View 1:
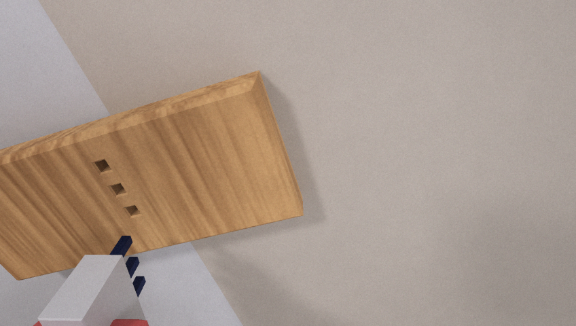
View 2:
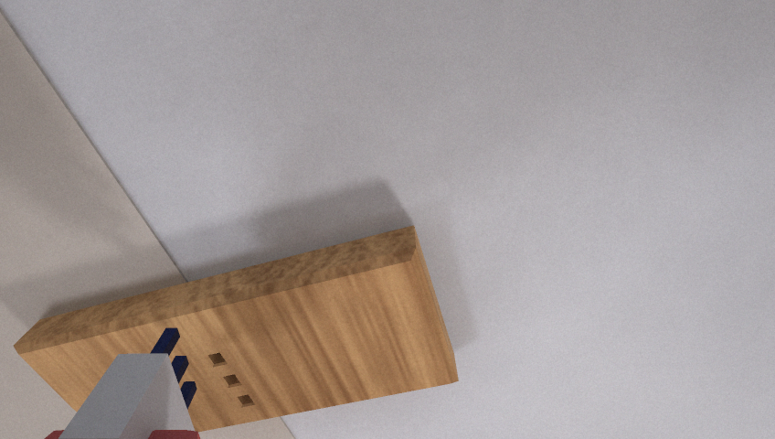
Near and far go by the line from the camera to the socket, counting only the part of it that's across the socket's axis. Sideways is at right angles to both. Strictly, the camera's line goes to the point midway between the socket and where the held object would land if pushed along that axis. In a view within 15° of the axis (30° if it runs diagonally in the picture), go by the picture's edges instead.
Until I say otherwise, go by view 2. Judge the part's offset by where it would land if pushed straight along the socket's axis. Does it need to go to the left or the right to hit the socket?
right
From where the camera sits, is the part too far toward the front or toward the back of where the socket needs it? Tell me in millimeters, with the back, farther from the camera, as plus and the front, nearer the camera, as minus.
-13.7 mm
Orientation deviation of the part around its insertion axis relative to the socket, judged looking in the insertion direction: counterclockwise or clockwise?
clockwise
